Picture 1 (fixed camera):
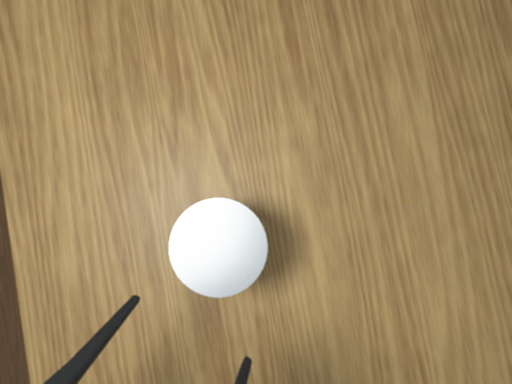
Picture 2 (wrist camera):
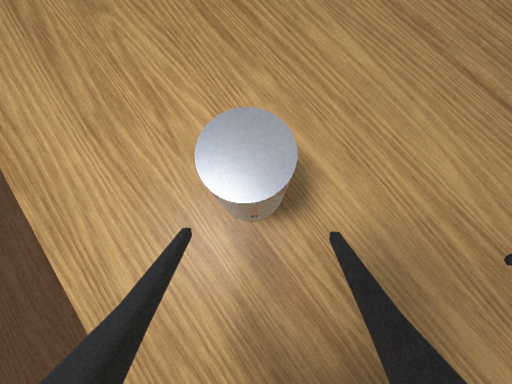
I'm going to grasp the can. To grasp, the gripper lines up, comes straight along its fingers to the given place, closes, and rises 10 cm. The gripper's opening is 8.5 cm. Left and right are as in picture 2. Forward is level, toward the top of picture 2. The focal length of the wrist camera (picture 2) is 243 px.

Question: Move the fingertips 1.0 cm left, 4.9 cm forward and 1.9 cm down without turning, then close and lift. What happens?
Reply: It's held firmly, and lifts cleanly.

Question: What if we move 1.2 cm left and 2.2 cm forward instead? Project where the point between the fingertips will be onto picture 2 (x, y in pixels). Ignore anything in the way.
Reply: (241, 199)

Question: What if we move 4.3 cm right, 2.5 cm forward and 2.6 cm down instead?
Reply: (318, 202)
